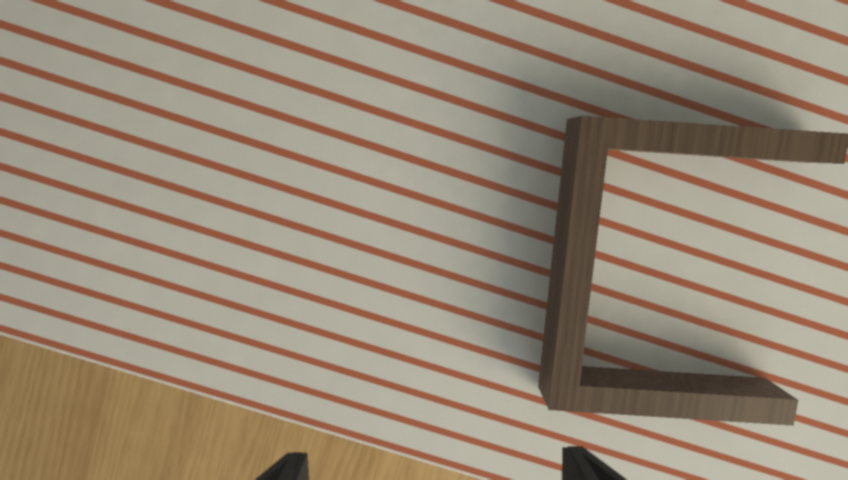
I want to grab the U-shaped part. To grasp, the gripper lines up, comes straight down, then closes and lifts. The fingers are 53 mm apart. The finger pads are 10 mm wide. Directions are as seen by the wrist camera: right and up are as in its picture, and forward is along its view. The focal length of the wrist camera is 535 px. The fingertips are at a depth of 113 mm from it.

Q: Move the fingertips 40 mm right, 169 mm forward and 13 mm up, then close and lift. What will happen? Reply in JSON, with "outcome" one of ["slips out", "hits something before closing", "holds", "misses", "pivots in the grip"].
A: {"outcome": "hits something before closing"}

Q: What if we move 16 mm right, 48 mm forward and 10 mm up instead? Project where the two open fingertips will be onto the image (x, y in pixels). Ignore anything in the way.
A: (397, 369) and (574, 365)

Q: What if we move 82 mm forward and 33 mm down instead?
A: (357, 466) and (503, 463)

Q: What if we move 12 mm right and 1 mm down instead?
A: (364, 475) and (617, 470)
